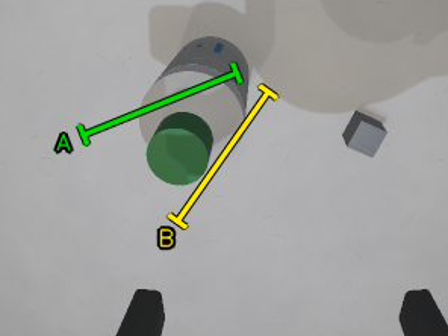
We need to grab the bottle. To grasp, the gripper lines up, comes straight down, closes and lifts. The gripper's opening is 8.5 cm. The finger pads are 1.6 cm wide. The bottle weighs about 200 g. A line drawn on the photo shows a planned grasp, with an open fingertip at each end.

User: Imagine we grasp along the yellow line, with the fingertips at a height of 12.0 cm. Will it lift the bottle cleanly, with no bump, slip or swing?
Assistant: No.
